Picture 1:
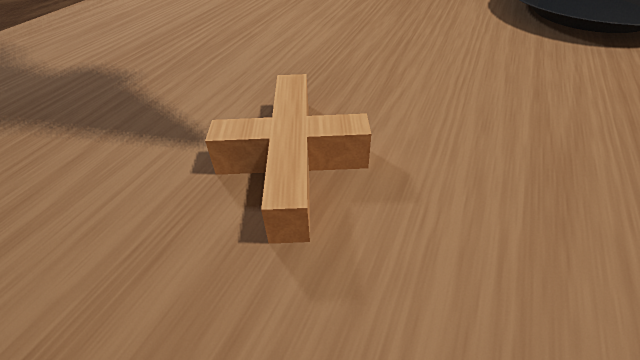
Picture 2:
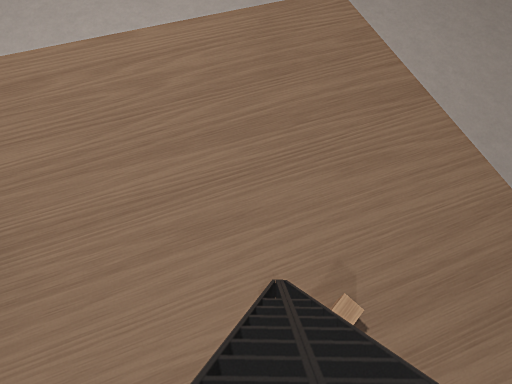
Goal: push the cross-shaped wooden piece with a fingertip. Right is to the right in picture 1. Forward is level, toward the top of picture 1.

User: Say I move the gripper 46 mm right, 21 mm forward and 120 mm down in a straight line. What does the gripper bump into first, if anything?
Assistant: Nothing
